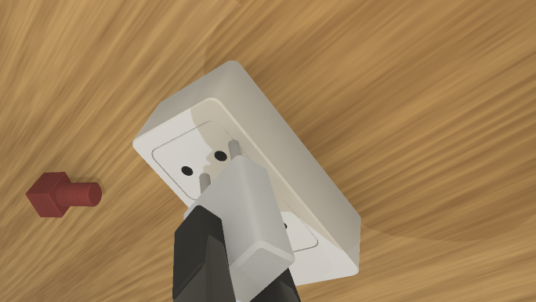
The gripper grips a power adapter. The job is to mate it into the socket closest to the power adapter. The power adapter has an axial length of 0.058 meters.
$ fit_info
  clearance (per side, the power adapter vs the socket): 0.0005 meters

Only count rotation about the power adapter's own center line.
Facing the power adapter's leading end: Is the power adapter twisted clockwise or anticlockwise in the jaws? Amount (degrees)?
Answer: 1° clockwise
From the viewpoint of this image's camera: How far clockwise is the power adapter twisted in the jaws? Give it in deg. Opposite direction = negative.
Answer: -1
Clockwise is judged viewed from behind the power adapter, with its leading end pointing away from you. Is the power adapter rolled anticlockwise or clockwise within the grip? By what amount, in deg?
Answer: 1° anticlockwise
